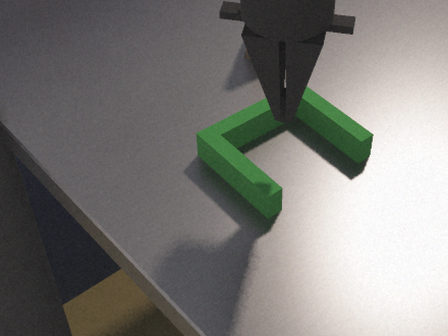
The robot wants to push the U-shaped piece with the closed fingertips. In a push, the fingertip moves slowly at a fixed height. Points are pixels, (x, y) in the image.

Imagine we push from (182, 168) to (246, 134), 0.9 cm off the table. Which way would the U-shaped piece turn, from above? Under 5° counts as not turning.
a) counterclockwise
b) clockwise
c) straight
b
